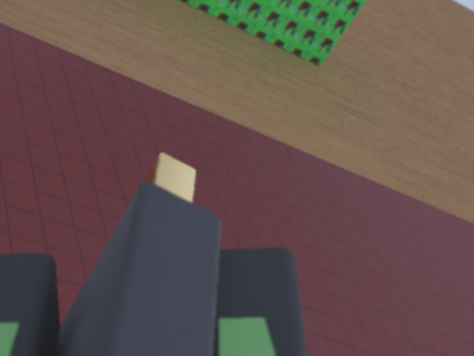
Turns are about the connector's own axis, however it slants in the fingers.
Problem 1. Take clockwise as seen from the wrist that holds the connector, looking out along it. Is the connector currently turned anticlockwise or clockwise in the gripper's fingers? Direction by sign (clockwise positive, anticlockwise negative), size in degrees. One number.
29

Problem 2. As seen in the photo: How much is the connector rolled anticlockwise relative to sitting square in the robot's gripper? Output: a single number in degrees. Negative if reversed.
-29
